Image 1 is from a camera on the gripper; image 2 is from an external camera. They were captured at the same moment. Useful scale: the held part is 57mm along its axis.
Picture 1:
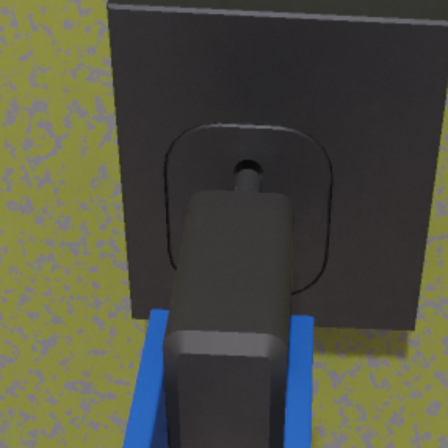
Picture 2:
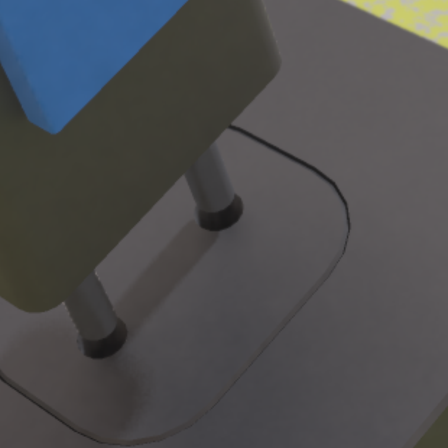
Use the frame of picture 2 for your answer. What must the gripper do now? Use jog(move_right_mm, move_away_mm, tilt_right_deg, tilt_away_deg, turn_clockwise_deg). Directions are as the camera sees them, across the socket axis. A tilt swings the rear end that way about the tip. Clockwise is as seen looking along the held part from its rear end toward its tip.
jog(-0.2, 0.1, 0, 0, 0)
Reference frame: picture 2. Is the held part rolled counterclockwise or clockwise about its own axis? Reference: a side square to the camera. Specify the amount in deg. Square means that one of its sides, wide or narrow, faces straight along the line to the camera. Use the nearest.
29° counterclockwise
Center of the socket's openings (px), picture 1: (248,215)
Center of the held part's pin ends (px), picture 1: (248,221)
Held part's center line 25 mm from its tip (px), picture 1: (239,302)
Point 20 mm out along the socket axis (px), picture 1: (241,278)
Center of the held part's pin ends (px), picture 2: (158,261)
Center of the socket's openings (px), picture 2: (161,272)
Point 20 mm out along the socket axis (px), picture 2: (109,156)
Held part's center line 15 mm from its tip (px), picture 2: (119,174)
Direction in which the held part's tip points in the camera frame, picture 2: [0.28, 0.63, 0.72]
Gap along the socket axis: 2.1 mm
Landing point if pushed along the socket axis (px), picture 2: (163,272)
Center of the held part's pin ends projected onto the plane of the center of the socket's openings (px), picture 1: (248,214)
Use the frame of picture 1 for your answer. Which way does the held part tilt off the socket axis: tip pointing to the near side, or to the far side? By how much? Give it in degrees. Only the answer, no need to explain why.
0°
